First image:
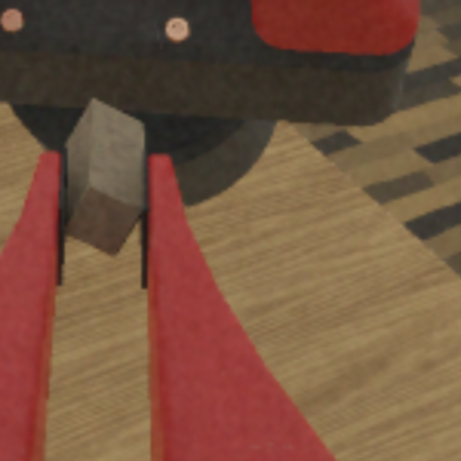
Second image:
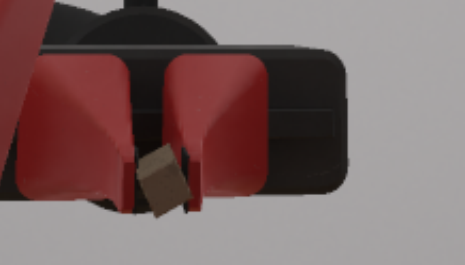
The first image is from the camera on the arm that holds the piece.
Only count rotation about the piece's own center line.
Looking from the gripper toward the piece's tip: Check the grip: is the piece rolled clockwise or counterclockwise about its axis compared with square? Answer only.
Clockwise
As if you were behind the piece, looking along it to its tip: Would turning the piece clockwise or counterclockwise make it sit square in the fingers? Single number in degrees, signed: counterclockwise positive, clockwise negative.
+27
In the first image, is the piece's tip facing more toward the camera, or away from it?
Away
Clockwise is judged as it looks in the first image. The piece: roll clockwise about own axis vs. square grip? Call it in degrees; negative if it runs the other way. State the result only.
+27
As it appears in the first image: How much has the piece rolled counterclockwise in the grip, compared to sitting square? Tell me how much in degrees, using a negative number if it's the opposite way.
-27
